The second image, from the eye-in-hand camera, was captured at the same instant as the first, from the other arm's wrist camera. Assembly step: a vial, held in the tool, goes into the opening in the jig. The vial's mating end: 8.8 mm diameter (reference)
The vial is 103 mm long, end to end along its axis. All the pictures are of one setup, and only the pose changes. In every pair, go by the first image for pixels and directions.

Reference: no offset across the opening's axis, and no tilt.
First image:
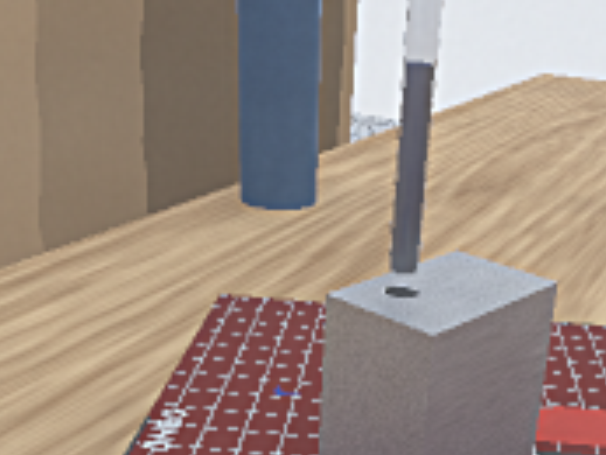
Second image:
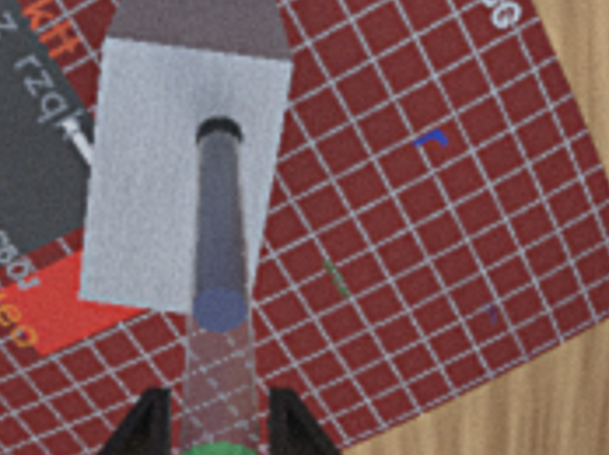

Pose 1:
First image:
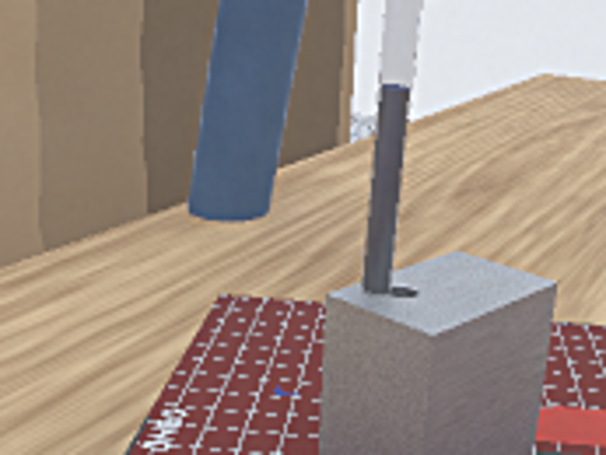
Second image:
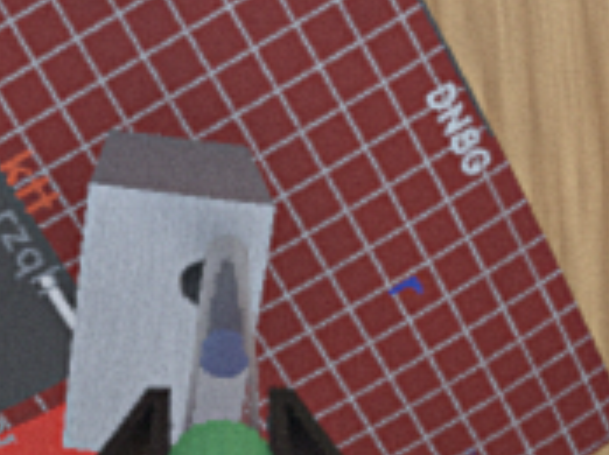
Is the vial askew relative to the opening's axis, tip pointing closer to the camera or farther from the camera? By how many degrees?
5 deg farther
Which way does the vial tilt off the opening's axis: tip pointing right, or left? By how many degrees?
1 deg left
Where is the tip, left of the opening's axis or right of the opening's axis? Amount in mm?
7.3 mm left
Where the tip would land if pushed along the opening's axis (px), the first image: [375, 292]
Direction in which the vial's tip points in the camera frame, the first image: [-0.09, 0.90, 0.43]
